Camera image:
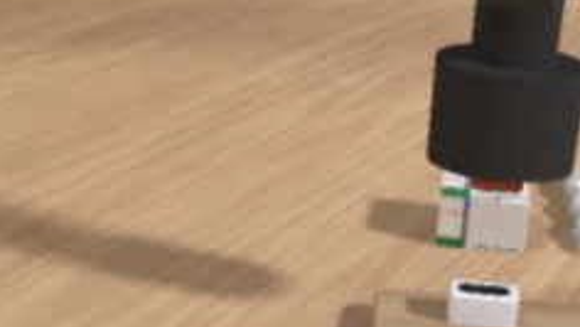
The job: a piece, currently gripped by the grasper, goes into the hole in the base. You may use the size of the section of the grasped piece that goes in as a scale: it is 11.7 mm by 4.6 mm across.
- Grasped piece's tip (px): [496, 188]
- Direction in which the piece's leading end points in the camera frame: [-0.09, 0.87, 0.49]
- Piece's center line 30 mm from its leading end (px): [513, 57]
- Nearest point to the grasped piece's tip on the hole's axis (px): [496, 187]

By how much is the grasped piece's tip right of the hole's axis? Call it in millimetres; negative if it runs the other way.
0
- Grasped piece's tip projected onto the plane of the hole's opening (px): [483, 289]
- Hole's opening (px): [483, 289]

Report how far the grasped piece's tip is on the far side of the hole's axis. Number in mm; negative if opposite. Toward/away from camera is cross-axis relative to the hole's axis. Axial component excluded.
0

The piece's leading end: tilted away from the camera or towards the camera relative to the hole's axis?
Away

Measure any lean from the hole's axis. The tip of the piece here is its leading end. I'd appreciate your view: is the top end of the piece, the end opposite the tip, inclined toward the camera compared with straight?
Yes

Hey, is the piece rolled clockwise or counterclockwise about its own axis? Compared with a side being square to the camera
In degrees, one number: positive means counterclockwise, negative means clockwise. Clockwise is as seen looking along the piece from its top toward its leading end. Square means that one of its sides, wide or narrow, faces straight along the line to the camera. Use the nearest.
5

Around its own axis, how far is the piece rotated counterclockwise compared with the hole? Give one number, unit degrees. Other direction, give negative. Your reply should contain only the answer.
0
